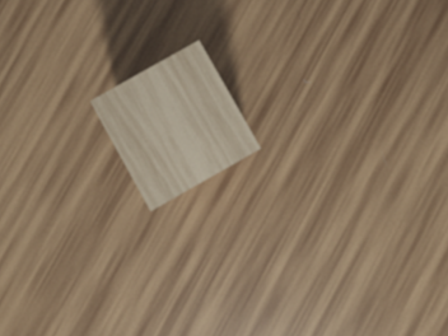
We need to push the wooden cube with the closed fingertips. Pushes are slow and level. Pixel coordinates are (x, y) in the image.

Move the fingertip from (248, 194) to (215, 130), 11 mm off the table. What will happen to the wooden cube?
It slides, and turns counterclockwise by about 35° (seen from above).
